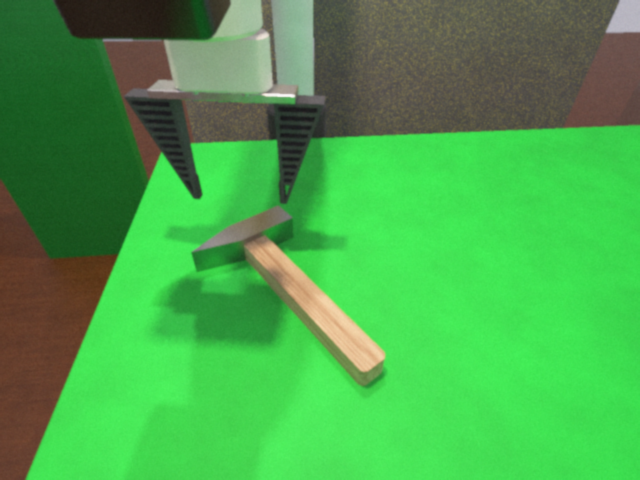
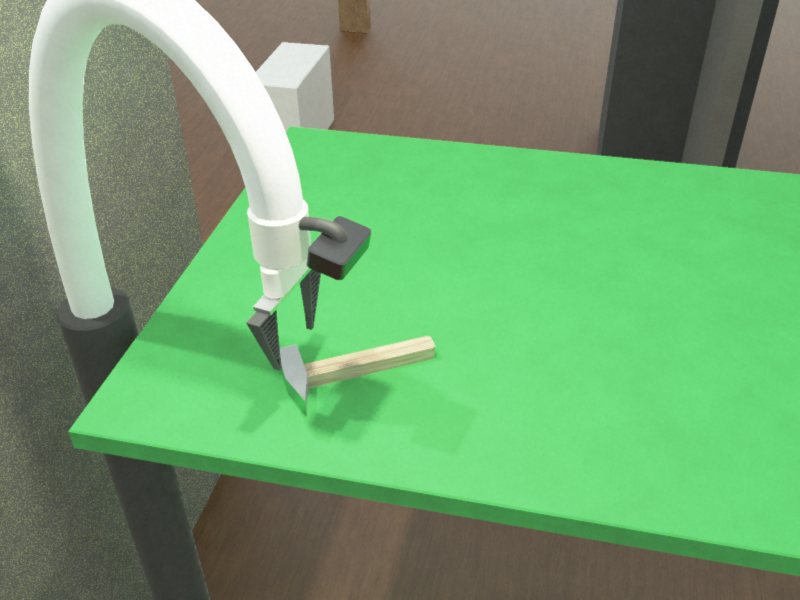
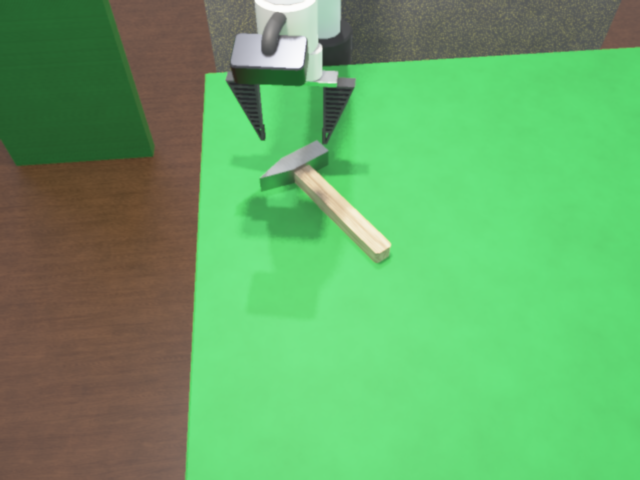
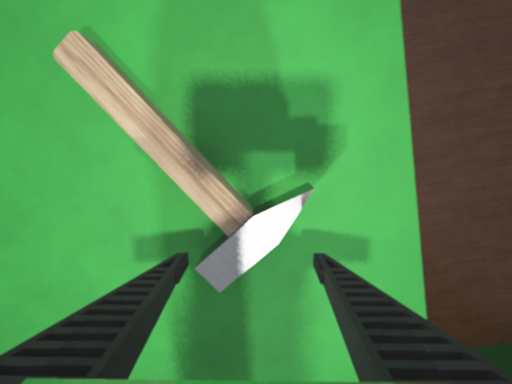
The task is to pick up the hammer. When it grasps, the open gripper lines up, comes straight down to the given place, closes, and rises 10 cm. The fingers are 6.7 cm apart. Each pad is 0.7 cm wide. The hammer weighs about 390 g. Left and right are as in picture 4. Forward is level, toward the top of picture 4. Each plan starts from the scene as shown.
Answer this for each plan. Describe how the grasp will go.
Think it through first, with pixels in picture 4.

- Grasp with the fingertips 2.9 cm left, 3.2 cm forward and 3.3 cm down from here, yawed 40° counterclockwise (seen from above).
Open fingertips: [167, 221] and [246, 153]
Their height above the table: 2.6 cm
Way in: clear.
Between the pads: nothing. They close 0.8 cm short of it.
Answer: The fingers miss it, and close on air.

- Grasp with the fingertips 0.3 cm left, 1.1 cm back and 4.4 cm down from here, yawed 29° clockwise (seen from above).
Open fingertips: [205, 223] and [290, 267]
Their height above the table: 1.4 cm
Way in: clear.
The fingers overlap it by 1.0 cm from their tips.
Width at the pads: 2.7 cm
Once gripped, the pads press on it about 20° from head-on.
Weight: about 390 g
Center of mass: [240, 229], 0.8 cm horizontally from the middle of where it's gripped
The pads can hold that.
Answer: It's held firmly, and lifts cleanly.

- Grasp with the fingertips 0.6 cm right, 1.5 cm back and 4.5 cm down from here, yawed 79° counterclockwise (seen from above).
Open fingertips: [253, 293] and [271, 205]
Their height above the table: 1.4 cm
Way in: a finger hits the hammer at [277, 210].
Answer: A finger hits the hammer on the way in.
